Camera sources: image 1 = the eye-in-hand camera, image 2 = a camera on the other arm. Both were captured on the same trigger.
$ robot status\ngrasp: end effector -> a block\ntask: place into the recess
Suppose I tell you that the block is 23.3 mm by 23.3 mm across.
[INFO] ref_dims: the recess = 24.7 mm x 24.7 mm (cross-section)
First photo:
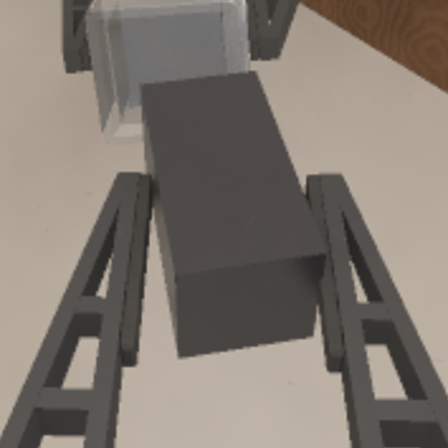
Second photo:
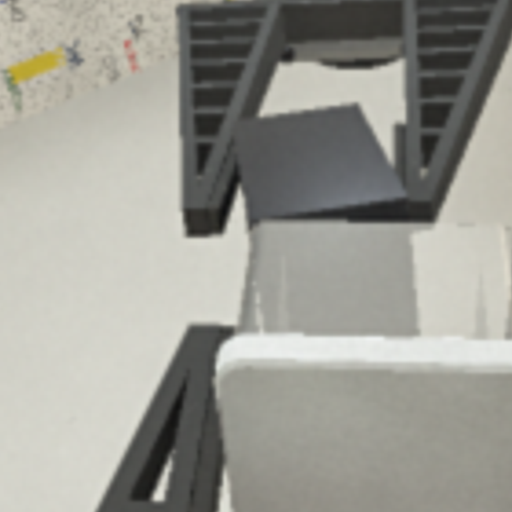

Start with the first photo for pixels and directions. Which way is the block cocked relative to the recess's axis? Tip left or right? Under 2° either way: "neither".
left

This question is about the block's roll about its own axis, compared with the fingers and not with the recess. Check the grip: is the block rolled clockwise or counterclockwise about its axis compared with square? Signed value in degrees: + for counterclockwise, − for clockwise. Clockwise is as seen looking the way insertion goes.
-1.7

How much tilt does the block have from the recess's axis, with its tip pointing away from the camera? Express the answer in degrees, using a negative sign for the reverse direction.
-14.3

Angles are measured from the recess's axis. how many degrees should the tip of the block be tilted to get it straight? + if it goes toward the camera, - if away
-14.3°

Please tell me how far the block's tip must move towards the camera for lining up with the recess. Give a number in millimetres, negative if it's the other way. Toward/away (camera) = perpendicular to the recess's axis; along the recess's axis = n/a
+3.7

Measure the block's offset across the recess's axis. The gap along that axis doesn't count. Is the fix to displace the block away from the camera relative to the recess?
No

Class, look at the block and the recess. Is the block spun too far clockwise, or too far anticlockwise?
clockwise
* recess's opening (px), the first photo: [168, 76]
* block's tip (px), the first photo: [198, 119]
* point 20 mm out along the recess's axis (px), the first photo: [161, 120]
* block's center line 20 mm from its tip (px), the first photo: [218, 194]
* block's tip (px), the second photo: [336, 280]
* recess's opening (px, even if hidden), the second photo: [381, 313]
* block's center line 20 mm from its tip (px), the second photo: [318, 223]
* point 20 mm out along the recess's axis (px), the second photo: [381, 215]
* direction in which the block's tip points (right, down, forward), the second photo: [0.11, 0.32, -0.94]
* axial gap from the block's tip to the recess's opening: 11.2 mm
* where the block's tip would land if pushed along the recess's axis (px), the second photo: [333, 338]
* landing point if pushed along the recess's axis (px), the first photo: [200, 95]

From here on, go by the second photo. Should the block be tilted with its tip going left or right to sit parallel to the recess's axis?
left

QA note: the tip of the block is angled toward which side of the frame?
Right
